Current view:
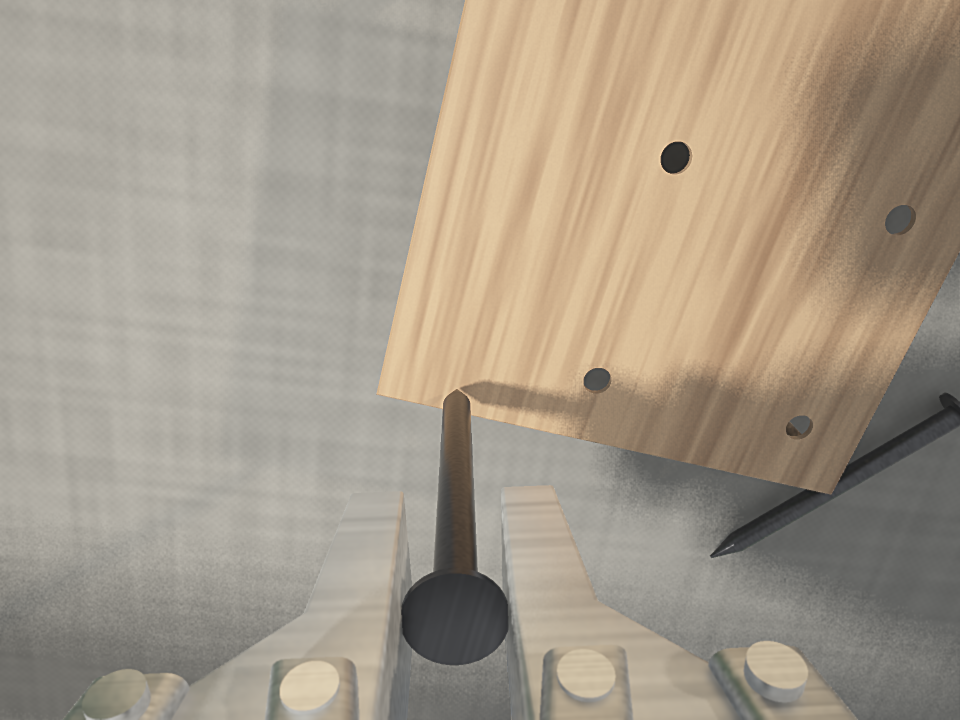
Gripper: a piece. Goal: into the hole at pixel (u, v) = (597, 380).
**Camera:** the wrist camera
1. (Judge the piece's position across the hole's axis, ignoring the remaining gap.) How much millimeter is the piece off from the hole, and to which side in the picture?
29.1 mm to the left
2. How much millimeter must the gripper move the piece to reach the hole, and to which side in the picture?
29.1 mm to the right
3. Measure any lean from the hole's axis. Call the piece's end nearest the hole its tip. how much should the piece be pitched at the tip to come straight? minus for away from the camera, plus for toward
+5°
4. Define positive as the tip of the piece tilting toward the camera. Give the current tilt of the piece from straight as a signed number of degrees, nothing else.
-5
